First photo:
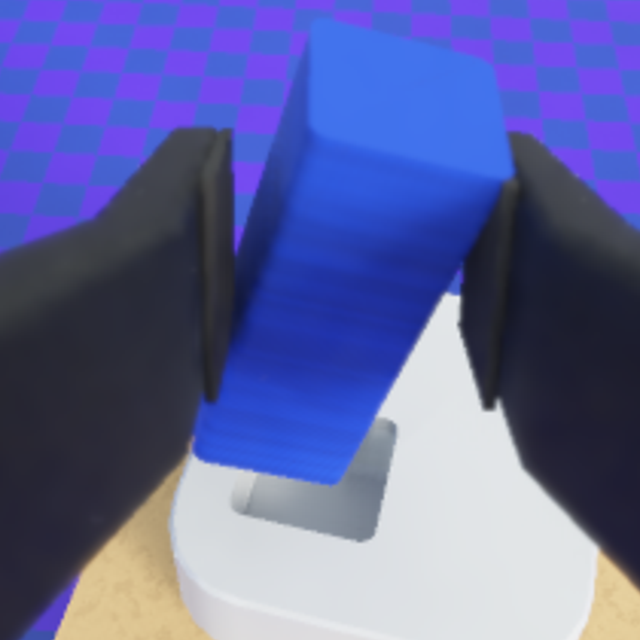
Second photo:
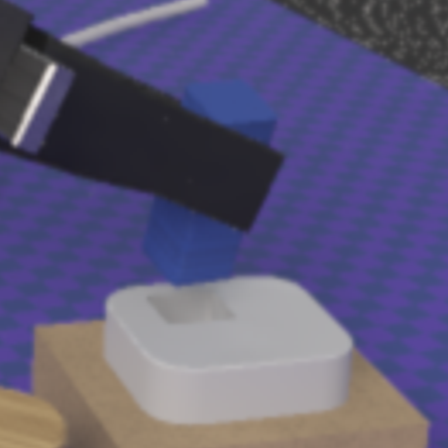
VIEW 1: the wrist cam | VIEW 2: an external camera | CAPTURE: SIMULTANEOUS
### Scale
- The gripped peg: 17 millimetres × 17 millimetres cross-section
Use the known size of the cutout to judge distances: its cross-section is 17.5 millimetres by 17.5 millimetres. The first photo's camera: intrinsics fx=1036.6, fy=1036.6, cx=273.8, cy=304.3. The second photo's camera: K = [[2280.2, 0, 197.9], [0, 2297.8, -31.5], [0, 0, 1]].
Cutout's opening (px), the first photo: (315, 464)
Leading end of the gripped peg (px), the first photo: (270, 411)
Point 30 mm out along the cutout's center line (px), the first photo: (321, 302)
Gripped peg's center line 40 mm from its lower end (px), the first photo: (386, 144)
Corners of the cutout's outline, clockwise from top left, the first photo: (264, 392), (400, 421), (373, 545), (225, 511)
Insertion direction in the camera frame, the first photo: [0.01, 0.65, 0.76]
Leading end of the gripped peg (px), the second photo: (185, 262)
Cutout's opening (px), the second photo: (190, 307)
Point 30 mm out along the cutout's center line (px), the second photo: (198, 188)
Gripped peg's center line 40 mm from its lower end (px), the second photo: (226, 121)
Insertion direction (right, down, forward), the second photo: [-0.06, 0.97, 0.25]
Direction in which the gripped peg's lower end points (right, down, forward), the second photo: [-0.24, 0.87, 0.43]
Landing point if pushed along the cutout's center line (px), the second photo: (183, 298)
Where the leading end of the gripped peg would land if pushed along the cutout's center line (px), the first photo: (271, 455)

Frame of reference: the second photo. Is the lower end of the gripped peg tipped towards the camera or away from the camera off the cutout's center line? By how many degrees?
Away, 12°

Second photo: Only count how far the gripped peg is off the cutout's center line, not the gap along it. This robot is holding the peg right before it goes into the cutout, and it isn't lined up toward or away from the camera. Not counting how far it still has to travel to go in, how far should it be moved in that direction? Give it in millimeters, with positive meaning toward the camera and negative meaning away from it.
+5 mm

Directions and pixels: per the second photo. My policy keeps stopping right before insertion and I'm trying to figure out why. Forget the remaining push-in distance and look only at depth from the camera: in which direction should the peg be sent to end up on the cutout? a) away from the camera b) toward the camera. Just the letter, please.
b

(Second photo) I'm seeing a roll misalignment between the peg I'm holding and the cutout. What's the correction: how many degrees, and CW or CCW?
12° CW

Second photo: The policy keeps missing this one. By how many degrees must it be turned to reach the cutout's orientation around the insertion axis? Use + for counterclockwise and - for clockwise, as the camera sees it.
-12°

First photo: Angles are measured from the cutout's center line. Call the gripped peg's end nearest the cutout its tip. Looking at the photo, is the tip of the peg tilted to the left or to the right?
To the left.

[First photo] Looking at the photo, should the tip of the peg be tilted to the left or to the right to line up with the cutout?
To the right.
